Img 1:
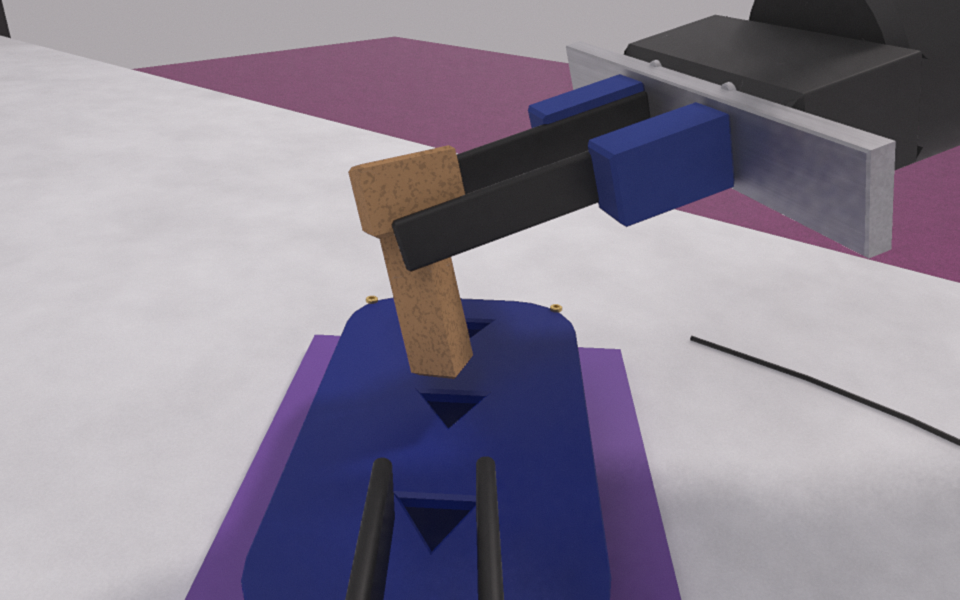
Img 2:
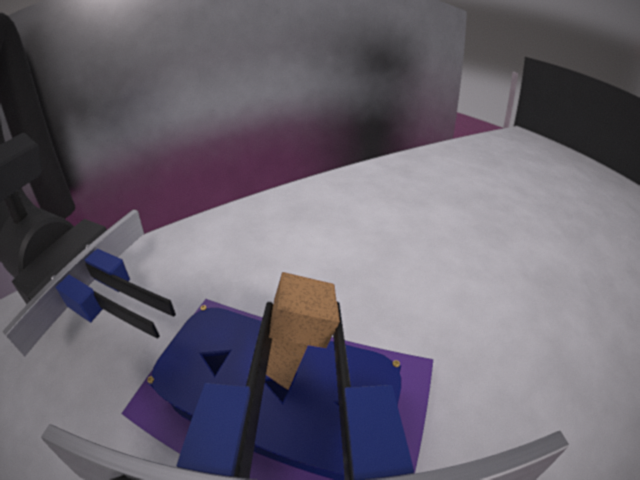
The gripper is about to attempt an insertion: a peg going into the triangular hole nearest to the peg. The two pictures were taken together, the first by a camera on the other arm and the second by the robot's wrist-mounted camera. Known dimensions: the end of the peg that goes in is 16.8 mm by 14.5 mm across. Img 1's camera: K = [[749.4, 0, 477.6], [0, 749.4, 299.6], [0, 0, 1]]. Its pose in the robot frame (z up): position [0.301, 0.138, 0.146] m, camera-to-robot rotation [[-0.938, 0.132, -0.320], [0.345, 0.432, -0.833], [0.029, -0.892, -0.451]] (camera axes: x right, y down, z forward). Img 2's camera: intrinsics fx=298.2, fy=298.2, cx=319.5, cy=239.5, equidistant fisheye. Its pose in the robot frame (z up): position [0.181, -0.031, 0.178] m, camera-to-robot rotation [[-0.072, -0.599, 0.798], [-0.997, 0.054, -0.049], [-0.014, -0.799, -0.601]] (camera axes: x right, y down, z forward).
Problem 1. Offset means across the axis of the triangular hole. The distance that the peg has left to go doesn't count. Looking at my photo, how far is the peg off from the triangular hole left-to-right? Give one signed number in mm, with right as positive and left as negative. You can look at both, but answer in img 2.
+1 mm

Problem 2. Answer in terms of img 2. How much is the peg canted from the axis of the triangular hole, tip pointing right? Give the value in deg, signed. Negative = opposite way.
-20

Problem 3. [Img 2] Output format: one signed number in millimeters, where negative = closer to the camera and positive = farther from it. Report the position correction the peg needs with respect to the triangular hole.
-1

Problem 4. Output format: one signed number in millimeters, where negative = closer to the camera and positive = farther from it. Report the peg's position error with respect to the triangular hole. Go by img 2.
1

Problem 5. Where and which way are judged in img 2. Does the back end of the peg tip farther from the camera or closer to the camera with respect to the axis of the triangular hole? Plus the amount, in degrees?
Farther, 3 deg

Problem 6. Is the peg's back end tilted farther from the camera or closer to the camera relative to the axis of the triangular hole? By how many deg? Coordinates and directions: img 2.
Farther, 3 deg

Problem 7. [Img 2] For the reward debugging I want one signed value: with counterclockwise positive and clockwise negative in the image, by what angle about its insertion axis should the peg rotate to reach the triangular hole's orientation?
-20°
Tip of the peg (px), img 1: [447, 371]
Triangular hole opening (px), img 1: [451, 402]
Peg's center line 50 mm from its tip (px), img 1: [402, 175]
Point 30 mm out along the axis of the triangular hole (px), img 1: [453, 298]
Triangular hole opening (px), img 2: [280, 384]
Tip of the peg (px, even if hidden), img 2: [278, 375]
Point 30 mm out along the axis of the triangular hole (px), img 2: [271, 355]
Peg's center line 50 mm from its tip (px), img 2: [306, 302]
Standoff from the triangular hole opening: 9 mm
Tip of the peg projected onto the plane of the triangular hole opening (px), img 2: [280, 383]
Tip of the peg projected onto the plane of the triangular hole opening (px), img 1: [447, 402]
